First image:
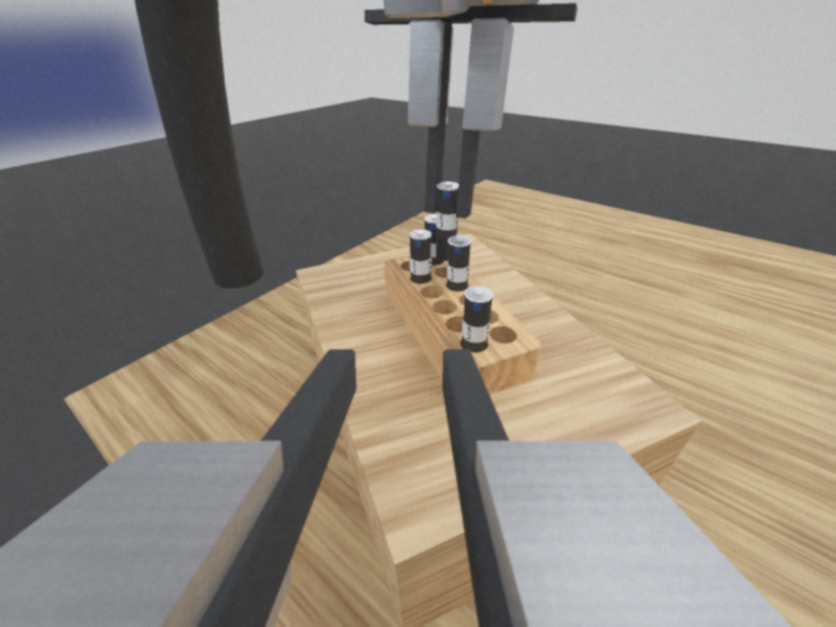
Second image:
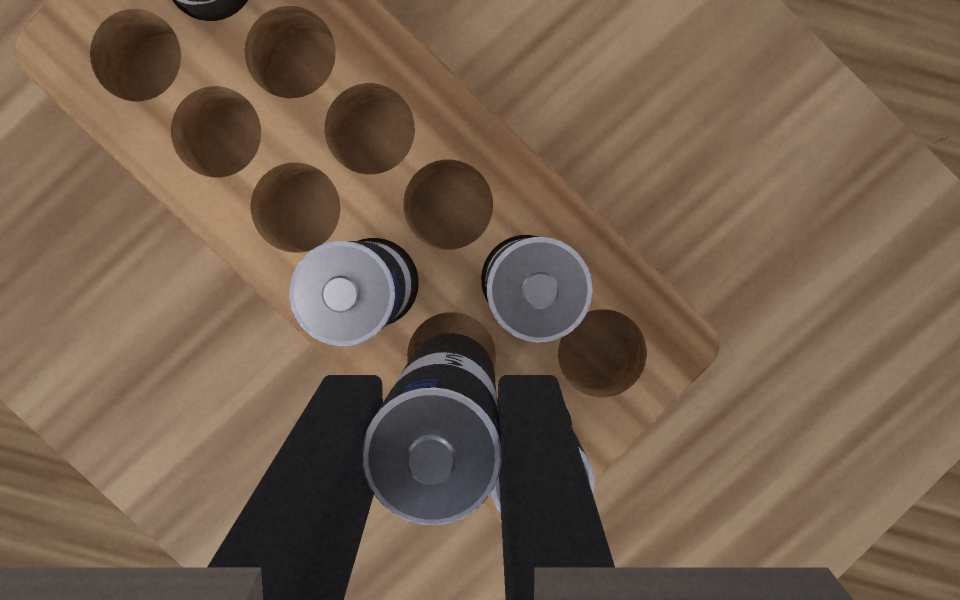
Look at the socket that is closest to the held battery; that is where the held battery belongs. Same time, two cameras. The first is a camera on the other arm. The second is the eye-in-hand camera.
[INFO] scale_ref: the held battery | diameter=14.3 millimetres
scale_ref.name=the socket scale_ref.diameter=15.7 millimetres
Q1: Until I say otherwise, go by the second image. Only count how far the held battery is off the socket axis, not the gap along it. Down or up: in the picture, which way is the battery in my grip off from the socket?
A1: down

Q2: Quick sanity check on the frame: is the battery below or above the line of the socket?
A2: Below

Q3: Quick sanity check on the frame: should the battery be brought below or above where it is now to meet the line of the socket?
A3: Above
